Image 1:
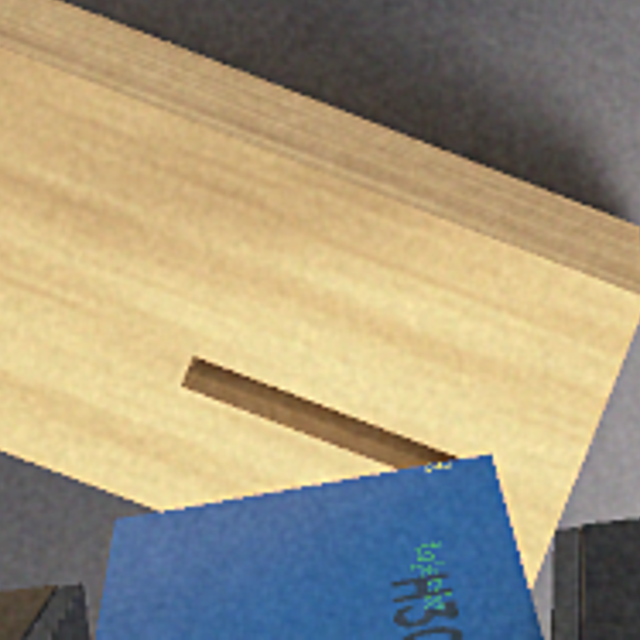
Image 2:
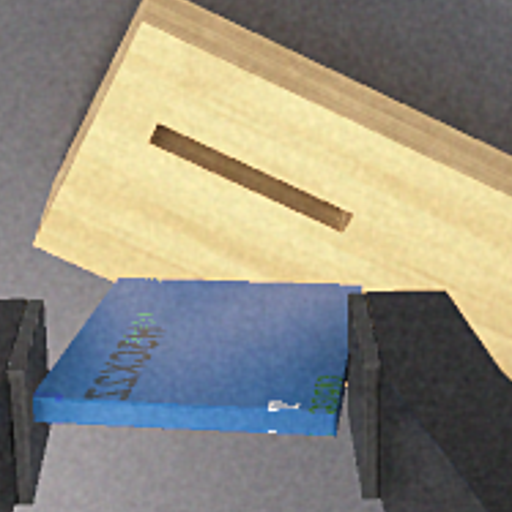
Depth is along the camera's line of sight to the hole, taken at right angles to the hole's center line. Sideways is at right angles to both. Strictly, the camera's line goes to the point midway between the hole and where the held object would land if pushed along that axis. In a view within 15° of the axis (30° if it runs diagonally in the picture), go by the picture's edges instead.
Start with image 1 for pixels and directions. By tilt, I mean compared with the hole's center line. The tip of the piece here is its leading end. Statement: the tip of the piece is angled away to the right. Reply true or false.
false
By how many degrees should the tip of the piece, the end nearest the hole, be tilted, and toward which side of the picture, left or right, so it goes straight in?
10° to the right
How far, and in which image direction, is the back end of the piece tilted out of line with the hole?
10° to the right
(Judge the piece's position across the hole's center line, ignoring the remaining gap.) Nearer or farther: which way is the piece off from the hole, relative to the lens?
Nearer
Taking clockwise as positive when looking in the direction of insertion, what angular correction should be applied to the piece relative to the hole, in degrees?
28°
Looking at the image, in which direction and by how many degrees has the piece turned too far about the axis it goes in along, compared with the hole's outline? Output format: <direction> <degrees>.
counterclockwise 28
